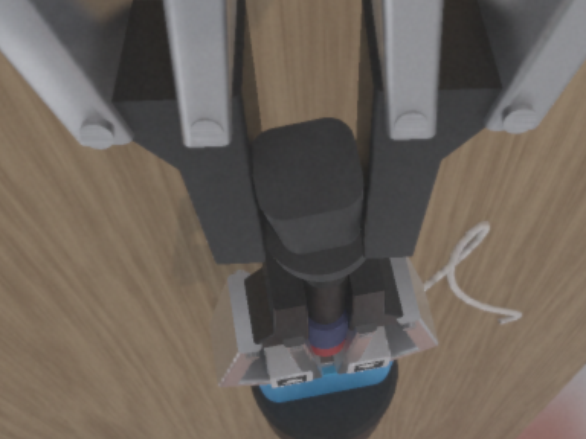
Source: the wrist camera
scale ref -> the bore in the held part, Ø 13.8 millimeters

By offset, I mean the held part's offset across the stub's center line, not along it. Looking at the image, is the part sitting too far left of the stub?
Yes

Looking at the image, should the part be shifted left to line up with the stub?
No

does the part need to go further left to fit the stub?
no

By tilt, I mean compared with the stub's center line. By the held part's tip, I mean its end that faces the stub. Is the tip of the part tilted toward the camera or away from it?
away

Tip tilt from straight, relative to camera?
13° away from the camera.

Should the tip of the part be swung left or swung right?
It should be swung left.

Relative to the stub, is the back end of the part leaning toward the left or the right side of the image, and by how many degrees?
Toward the left side, 3 degrees

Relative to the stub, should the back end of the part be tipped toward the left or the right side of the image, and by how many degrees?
Toward the right side, 3 degrees

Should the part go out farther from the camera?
Yes

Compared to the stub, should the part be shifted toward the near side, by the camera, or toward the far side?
Toward the far side, 5.0 mm.

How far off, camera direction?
5.0 mm too close to the camera.
